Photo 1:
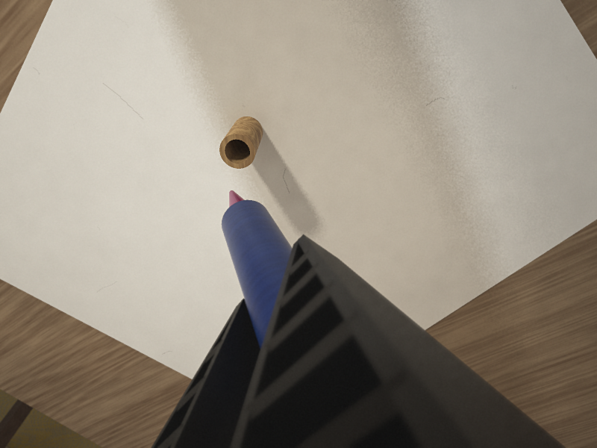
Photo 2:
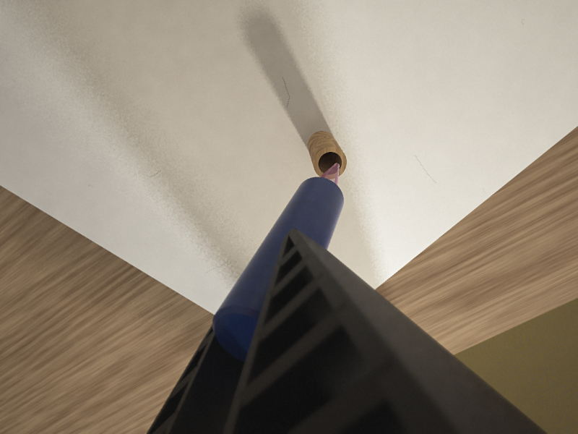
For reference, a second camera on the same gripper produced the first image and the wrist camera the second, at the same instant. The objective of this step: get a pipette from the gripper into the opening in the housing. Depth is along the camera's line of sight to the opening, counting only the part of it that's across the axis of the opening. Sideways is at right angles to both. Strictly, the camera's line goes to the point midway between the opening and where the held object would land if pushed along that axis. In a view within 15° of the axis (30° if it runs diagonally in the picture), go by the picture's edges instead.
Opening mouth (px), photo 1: [237, 151]
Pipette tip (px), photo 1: [231, 192]
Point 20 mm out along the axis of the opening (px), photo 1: [229, 166]
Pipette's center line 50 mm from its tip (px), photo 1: [258, 248]
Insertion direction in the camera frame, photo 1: [0.01, -0.50, 0.87]
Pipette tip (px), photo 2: [336, 165]
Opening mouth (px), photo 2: [330, 163]
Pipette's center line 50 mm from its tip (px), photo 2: [305, 227]
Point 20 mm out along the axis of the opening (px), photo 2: [336, 177]
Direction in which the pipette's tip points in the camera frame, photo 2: [0.30, -0.50, 0.81]
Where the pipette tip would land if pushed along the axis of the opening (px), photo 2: [327, 147]
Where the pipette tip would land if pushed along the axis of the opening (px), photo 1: [242, 168]

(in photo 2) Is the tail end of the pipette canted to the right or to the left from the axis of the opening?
Left

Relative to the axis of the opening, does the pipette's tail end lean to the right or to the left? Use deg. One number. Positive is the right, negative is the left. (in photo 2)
-20

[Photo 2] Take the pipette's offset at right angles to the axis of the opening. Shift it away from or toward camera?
Away

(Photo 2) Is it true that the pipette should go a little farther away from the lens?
Yes

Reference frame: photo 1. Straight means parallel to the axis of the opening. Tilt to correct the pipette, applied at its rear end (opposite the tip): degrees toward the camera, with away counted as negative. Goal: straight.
-14°

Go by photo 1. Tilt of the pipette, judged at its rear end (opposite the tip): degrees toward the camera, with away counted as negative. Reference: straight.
14°

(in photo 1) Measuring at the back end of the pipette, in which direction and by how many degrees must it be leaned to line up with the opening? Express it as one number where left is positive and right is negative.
+15°

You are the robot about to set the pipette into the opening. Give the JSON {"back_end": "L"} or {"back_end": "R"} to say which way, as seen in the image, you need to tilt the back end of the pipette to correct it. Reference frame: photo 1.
{"back_end": "L"}
